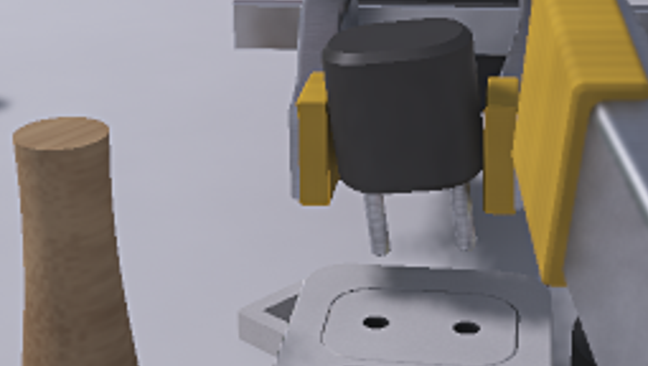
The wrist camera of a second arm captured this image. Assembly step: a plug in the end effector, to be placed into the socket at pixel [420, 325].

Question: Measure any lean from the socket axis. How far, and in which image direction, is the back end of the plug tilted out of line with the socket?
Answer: 7° to the left

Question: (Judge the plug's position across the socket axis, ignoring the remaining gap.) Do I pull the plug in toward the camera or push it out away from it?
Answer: Pull it in toward the camera, 18.0 mm.

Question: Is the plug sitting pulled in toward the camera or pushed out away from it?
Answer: Pushed out away from the camera, 18.0 mm.

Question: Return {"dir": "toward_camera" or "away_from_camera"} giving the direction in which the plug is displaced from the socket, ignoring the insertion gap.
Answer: {"dir": "away_from_camera"}
